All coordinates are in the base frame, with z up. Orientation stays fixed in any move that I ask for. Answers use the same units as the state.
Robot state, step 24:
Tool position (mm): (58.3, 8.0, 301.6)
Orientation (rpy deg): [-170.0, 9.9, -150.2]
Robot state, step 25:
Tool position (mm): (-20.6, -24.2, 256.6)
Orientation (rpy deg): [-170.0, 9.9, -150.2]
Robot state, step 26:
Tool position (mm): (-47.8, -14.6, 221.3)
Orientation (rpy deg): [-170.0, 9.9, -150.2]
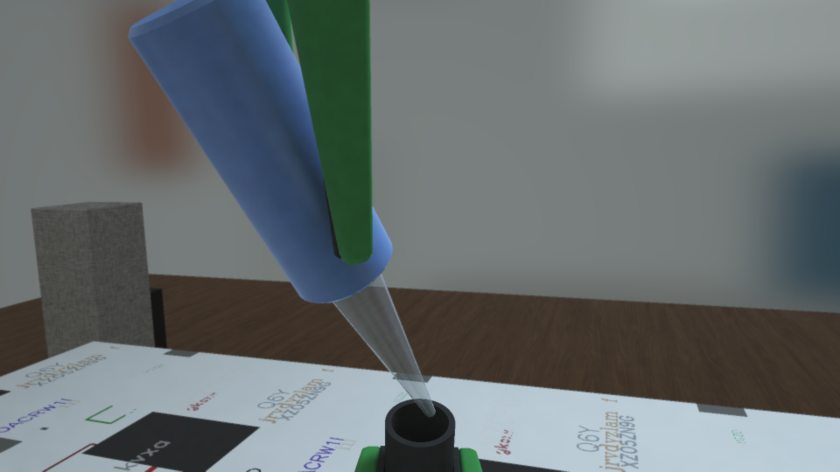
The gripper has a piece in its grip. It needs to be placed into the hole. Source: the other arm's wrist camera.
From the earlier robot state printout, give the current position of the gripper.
(-47.8, -14.6, 221.3)
